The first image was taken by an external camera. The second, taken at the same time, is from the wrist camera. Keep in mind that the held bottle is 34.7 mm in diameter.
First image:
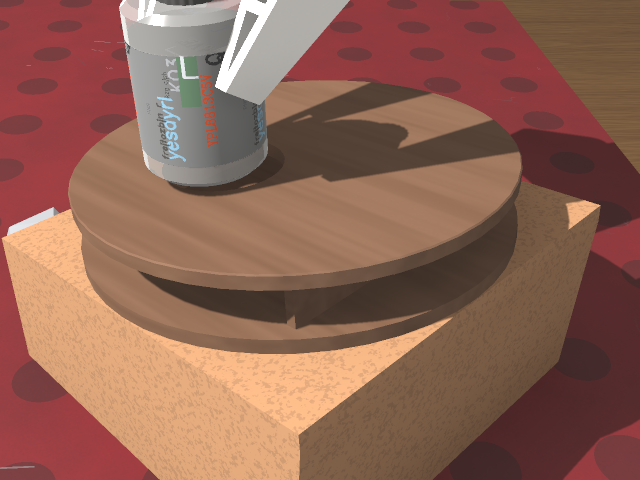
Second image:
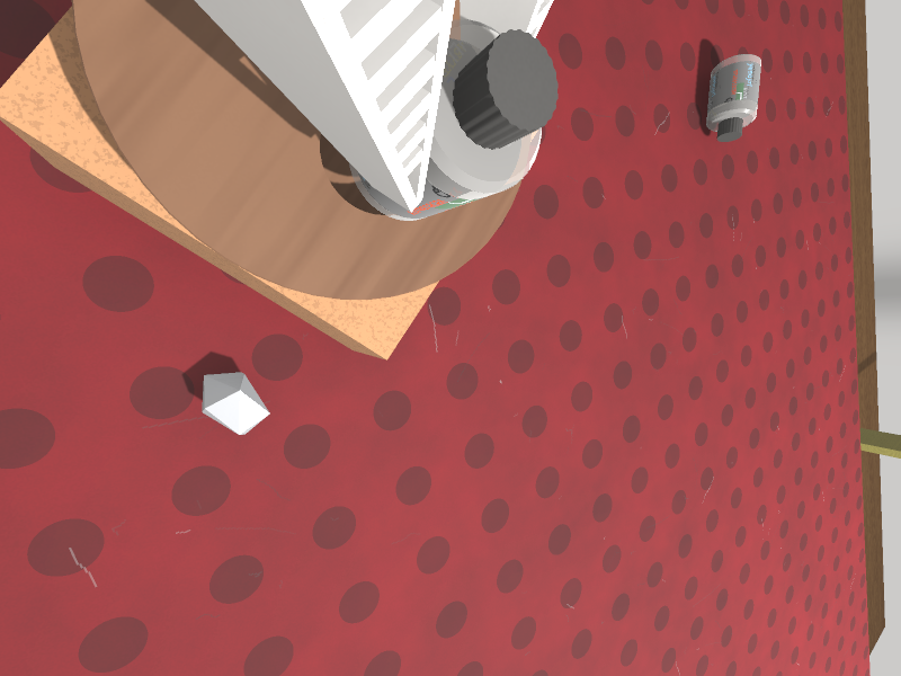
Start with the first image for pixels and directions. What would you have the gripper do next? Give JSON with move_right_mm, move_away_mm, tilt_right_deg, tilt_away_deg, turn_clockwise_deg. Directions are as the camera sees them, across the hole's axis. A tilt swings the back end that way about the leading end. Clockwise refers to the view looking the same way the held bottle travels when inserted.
{"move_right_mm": 4.5, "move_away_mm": 4.8, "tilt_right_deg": -1, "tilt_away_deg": 5, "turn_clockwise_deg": 0}
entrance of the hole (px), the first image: (223, 163)
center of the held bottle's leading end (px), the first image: (207, 158)
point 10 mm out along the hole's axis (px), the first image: (219, 131)
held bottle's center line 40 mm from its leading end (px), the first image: (191, 21)
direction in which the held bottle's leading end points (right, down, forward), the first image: [0.02, 0.81, 0.58]
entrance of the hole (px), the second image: (378, 156)
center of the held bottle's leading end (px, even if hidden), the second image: (401, 164)
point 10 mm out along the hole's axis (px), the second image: (388, 147)
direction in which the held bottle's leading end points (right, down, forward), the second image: [-0.50, -0.11, 0.86]
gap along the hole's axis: 4.2 mm
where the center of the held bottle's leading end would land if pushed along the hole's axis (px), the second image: (396, 167)
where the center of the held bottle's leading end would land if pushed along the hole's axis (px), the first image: (208, 171)
